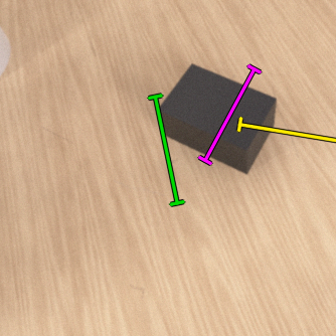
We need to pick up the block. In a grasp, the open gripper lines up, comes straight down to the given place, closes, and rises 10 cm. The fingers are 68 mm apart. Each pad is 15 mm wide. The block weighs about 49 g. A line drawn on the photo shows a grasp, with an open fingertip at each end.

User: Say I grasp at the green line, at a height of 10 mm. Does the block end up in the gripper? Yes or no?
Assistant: No
